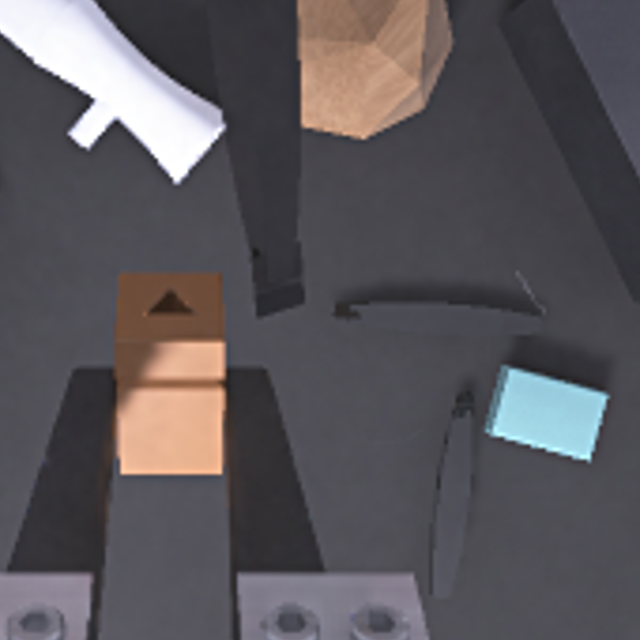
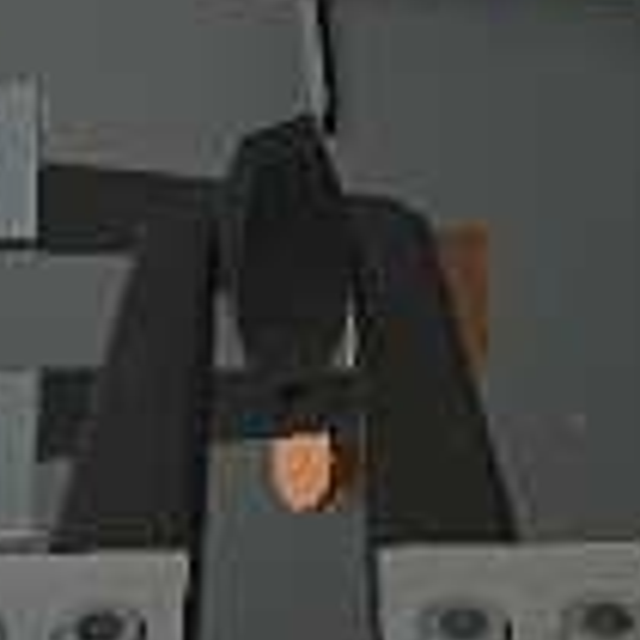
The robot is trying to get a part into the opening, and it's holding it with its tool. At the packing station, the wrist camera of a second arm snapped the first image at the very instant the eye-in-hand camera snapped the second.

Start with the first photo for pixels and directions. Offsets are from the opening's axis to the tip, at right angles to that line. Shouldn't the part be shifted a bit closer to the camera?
No
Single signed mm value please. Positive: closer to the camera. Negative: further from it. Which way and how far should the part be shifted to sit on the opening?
-13.6
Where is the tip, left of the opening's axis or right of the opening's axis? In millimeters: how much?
right, 12.1 mm
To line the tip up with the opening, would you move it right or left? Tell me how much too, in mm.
left, 12.1 mm
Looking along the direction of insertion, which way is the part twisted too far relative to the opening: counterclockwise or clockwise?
counterclockwise
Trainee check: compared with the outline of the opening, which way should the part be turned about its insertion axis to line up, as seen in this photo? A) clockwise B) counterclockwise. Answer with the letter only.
A
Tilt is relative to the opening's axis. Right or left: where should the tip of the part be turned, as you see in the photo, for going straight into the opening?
left
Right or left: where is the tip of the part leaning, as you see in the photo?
right
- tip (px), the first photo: x=274, y=303
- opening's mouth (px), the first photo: x=170, y=304
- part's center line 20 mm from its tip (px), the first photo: x=261, y=142
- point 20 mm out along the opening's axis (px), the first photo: x=168, y=163
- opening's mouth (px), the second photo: x=419, y=290
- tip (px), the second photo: x=288, y=388
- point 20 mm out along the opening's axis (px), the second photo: x=430, y=250
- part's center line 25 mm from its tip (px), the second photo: x=286, y=316
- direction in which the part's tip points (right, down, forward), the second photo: [0.00, 0.38, 0.93]
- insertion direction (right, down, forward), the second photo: [0.01, 0.28, 0.96]
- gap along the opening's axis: 10.7 mm
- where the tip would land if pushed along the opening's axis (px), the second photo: x=289, y=403
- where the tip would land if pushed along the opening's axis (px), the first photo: x=270, y=378
